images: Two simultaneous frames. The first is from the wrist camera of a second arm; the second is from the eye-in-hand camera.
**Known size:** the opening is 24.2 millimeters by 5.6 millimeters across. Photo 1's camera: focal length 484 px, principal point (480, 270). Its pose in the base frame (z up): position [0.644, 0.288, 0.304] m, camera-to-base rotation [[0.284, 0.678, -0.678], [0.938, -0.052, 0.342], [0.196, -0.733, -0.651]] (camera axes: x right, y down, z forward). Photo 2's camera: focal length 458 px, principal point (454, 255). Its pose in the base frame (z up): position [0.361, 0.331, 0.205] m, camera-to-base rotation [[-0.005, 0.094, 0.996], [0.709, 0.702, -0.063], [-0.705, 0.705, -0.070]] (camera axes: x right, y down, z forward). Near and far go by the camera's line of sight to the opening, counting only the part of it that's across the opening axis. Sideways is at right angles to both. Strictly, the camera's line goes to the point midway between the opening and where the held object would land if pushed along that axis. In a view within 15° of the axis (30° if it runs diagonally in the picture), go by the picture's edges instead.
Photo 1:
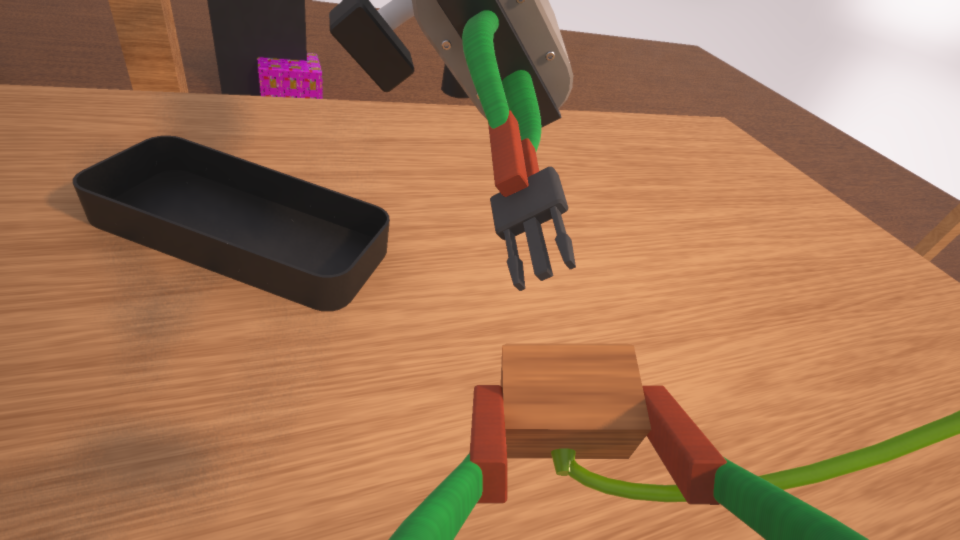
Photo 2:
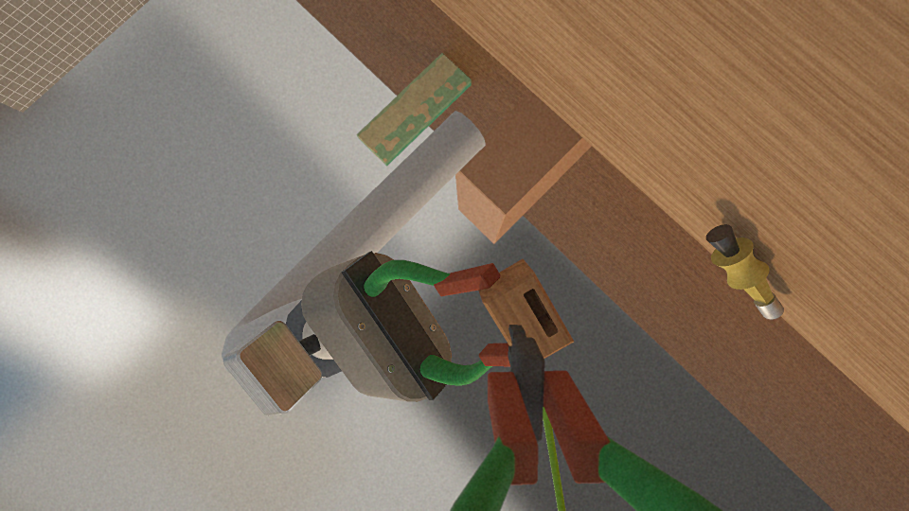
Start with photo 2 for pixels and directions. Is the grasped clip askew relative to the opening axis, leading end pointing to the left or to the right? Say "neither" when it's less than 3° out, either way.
neither
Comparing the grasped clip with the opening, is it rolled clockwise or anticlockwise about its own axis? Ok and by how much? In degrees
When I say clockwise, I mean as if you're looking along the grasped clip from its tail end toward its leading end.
31° clockwise
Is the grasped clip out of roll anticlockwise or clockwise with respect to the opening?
clockwise
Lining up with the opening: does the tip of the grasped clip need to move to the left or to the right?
right
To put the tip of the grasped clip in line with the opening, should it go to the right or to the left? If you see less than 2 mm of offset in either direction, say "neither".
right
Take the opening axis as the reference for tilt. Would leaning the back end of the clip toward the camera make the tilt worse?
Yes
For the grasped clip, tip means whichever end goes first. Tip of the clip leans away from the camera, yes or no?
Yes
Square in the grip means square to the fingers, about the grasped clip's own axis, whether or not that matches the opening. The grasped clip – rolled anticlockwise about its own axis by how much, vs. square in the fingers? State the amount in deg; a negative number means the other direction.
-1
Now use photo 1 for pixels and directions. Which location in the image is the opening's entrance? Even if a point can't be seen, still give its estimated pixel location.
(555, 370)
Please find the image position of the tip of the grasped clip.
(544, 276)
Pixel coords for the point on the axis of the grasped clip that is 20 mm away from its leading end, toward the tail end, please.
(533, 231)
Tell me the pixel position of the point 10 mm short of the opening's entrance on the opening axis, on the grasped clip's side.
(552, 343)
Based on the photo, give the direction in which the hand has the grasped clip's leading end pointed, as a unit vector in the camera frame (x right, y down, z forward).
[0.11, 0.80, -0.59]
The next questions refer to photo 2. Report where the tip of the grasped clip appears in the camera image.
(514, 351)
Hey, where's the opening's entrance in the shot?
(541, 313)
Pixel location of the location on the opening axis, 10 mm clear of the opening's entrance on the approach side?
(546, 321)
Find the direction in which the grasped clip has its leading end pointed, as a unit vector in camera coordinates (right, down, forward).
[0.02, -0.13, 0.99]
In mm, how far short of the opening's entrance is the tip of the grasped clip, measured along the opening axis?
26 mm
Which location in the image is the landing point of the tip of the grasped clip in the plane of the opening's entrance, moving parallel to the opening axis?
(504, 326)
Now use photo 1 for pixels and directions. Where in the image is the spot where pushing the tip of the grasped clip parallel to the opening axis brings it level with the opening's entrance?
(550, 345)
